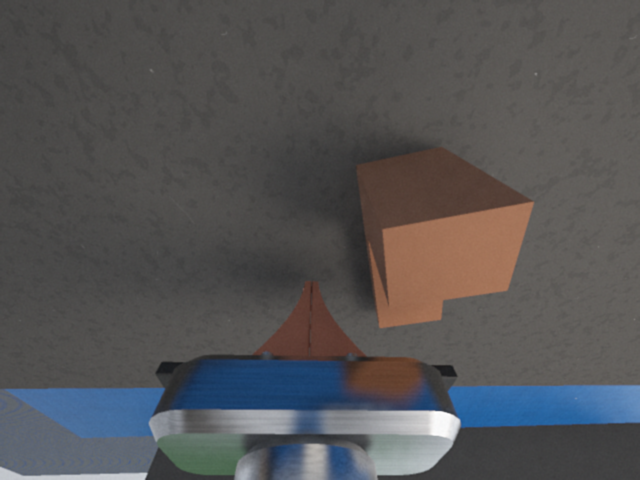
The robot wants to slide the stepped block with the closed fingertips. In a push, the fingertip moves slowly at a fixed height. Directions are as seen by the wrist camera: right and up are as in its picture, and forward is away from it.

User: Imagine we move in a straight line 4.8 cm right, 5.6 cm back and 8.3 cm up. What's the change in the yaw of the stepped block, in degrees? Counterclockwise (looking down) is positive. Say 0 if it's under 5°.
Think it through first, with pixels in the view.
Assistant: The push goes from (311, 283) to (418, 113).
In the view, it goes mostly up.
The center of mass is at (413, 243). Projected to the push's height, it's at (403, 226).
The push's line passes left of the center of mass.
Pushing up, left of the center of mass, turns it clockwise.
Answer: -51
